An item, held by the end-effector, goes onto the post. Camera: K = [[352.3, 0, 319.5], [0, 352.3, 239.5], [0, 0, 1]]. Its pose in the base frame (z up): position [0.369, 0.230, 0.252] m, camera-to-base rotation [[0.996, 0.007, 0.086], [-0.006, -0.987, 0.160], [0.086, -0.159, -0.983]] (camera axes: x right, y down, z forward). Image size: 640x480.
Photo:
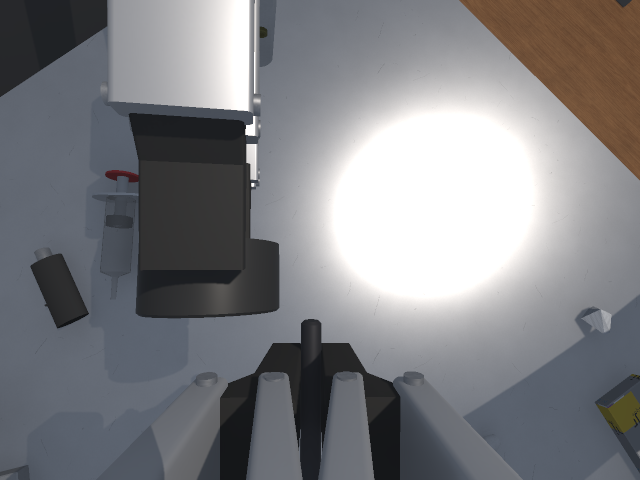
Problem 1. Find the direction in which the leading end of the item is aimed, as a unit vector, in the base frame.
[0.01, -1.00, -0.04]

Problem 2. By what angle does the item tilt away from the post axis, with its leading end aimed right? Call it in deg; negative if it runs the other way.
0

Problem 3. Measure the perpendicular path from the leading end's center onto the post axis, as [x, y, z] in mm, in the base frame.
[31.0, -0.5, 3.8]

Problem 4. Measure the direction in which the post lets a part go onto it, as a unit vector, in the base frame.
[0.00, -0.99, -0.12]

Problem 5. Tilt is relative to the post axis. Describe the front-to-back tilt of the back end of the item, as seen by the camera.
Leaning away from the camera

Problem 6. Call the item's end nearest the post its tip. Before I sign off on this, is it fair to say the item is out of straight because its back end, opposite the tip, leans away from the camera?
Yes

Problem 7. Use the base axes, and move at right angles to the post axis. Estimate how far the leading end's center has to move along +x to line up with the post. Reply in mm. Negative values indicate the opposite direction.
31.0

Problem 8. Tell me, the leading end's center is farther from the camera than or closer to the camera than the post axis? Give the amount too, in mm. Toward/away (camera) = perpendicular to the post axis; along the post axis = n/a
farther, 6.3 mm

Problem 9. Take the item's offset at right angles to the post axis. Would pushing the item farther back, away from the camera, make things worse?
Yes
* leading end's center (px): (211, 311)
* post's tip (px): (311, 320)
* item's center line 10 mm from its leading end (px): (212, 279)
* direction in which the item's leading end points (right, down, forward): [0.02, 0.99, -0.12]
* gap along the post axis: 2.4 mm
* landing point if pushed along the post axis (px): (211, 319)
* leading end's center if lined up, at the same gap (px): (311, 312)
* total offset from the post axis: 31.3 mm
